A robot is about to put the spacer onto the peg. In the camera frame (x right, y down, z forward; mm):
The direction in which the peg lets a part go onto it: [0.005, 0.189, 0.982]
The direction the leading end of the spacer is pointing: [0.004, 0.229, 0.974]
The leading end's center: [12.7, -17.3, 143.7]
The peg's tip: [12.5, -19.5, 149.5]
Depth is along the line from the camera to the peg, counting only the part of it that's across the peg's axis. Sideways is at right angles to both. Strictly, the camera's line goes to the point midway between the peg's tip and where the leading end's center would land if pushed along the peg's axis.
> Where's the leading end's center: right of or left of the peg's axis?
right
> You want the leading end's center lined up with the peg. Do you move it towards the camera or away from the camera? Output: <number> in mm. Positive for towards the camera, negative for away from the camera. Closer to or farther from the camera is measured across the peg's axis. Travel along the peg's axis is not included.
-3.1
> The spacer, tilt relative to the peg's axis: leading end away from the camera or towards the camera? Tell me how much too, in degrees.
towards, 2 degrees
